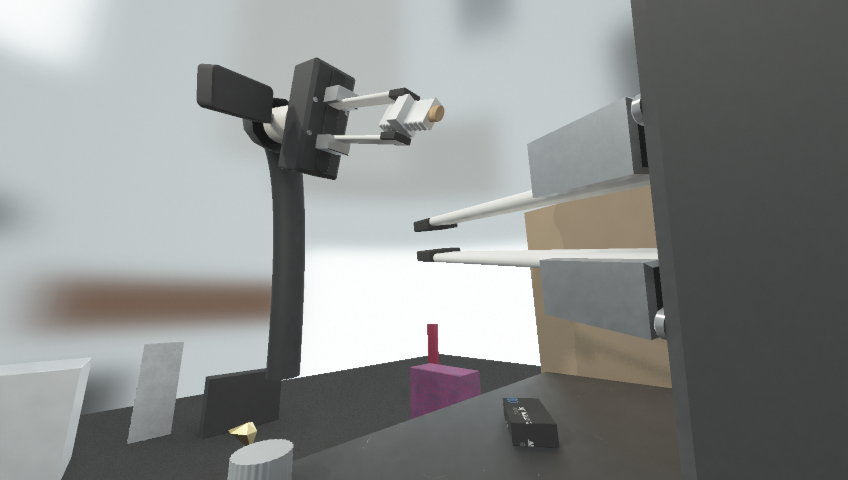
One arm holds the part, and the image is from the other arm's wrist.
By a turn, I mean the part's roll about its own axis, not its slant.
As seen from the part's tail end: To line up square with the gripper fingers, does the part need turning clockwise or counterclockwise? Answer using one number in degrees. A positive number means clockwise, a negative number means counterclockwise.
20

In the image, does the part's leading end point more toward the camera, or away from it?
toward
